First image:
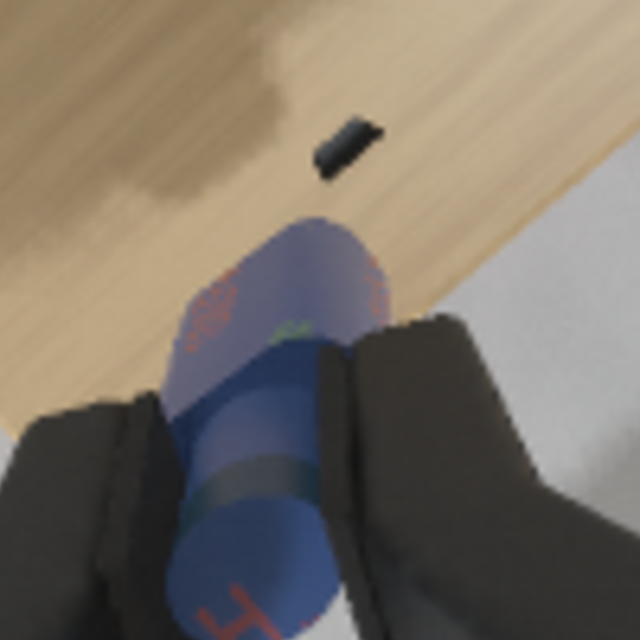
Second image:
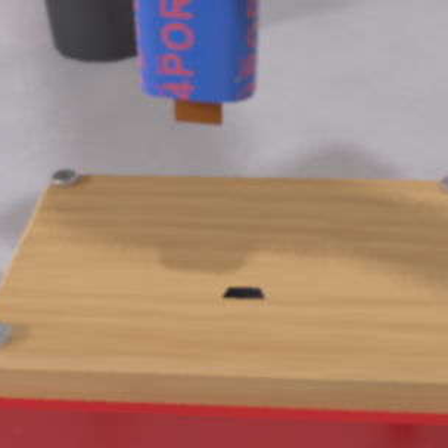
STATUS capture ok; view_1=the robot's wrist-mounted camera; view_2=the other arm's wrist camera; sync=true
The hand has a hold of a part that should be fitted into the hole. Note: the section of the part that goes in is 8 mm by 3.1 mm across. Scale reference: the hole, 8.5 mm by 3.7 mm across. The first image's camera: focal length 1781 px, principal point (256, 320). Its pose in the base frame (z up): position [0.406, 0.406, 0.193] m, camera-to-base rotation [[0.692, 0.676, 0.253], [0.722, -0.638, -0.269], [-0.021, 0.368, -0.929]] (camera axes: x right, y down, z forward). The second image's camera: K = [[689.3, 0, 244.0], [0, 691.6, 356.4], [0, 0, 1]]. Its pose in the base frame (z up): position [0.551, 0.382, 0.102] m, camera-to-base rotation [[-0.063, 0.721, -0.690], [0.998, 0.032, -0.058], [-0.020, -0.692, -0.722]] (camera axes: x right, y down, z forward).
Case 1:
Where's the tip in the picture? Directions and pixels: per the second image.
(199, 119)

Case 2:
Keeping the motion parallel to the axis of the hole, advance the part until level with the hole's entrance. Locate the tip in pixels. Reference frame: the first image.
(287, 177)

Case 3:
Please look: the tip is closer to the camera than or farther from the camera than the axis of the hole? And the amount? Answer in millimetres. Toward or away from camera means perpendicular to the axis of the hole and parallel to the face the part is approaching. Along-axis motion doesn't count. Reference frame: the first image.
farther, 3 mm

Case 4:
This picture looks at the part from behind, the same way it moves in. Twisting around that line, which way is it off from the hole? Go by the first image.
Clockwise.

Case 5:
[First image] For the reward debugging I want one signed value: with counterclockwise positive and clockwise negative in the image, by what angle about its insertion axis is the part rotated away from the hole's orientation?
-5°

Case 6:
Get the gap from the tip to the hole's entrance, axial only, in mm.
35 mm

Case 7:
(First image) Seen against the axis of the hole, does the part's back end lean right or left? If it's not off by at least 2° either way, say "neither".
neither

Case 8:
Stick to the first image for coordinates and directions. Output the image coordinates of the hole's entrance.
(344, 147)

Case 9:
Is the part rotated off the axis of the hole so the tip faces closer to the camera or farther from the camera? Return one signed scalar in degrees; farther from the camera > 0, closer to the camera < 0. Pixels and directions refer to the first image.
5

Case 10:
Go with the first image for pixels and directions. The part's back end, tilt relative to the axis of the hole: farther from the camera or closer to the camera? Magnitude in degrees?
closer, 5°

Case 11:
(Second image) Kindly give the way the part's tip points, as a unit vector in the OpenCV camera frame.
[-0.03, 0.75, 0.67]

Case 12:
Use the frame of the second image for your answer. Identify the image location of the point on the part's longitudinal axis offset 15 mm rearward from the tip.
(198, 21)

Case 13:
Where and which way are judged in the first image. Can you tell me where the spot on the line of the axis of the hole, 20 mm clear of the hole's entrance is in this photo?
(350, 206)

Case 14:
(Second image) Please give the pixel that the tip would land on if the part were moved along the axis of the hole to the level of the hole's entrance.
(211, 286)

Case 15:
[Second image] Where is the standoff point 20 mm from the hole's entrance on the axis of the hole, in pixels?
(241, 207)

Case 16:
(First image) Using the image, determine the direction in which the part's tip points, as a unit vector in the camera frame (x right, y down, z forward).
[0.05, -0.29, 0.96]

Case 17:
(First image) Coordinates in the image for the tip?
(285, 296)

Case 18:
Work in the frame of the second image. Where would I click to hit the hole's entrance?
(243, 293)
